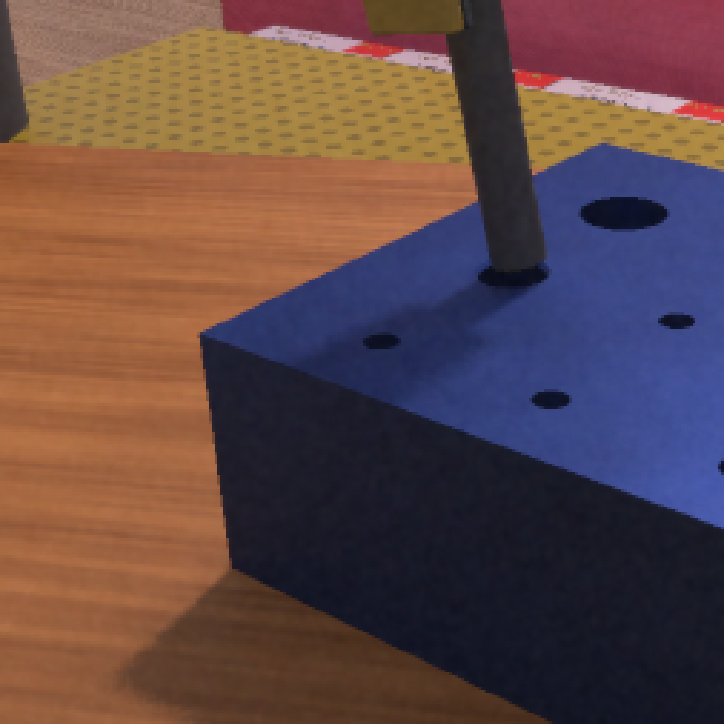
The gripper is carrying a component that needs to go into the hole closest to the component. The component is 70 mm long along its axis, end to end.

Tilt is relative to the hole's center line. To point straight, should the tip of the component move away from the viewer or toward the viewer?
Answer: away

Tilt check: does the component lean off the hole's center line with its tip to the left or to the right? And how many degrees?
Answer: Right, 10 degrees

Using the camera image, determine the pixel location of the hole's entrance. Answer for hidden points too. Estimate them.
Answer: (512, 272)

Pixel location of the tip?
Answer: (519, 262)

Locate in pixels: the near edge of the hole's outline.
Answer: (512, 286)

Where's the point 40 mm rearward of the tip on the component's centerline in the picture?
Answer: (474, 26)

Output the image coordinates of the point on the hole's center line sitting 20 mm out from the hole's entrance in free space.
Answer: (510, 160)

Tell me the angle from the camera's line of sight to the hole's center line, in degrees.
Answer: 67 degrees

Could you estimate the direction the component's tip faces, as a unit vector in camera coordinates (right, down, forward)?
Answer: [0.20, 0.85, 0.50]

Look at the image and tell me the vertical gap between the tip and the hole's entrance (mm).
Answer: 2.2 mm

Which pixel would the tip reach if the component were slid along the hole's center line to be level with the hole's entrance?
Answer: (519, 274)
